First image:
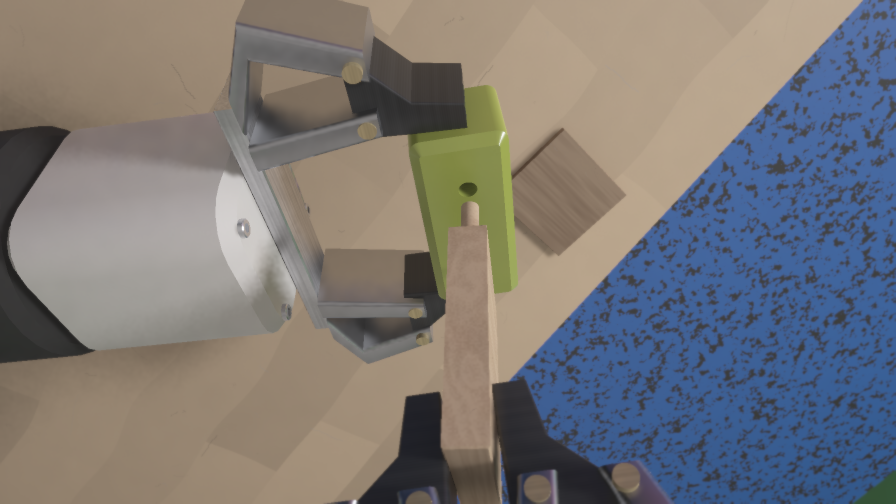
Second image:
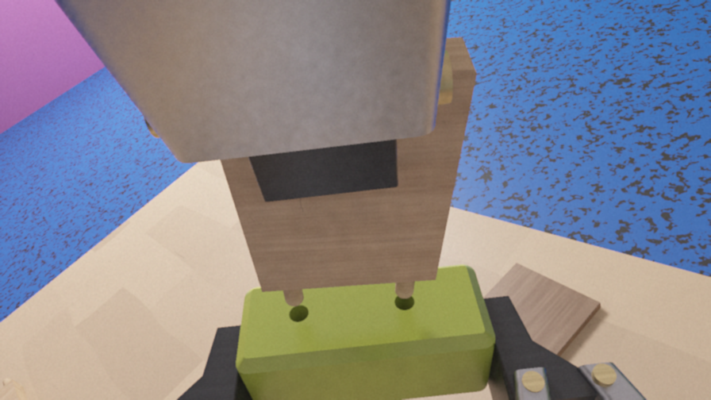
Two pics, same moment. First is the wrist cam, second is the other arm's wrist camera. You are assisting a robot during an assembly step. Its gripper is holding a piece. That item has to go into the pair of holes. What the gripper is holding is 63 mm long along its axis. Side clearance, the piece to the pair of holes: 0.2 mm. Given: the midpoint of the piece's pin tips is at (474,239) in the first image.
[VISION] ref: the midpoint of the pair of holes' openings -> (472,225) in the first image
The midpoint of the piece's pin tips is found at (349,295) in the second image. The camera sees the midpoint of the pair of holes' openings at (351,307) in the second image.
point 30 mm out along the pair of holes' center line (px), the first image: (487,313)
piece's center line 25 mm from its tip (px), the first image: (474,319)
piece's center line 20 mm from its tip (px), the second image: (346,245)
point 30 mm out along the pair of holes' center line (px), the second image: (335,219)
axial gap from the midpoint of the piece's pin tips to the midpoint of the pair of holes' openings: 5.1 mm
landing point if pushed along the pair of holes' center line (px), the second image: (351,308)
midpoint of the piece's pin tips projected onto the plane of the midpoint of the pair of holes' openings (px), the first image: (472,226)
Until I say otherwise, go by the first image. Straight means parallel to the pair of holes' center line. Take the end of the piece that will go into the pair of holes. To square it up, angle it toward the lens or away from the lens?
Away from the lens
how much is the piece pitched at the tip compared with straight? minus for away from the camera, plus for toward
+4.0°
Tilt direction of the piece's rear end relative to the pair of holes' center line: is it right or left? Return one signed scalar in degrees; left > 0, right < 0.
7.2
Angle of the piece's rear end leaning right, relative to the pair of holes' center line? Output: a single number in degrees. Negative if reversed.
-7.2
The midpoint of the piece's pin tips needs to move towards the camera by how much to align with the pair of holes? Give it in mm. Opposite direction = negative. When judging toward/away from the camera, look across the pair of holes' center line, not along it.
0.1
